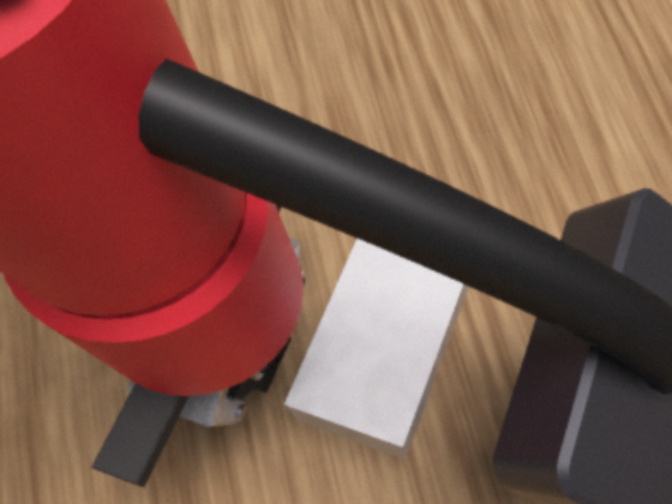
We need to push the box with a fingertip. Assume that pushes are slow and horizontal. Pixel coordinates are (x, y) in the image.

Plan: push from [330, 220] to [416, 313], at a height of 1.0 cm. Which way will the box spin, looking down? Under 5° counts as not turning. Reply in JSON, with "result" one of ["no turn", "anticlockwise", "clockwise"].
{"result": "clockwise"}
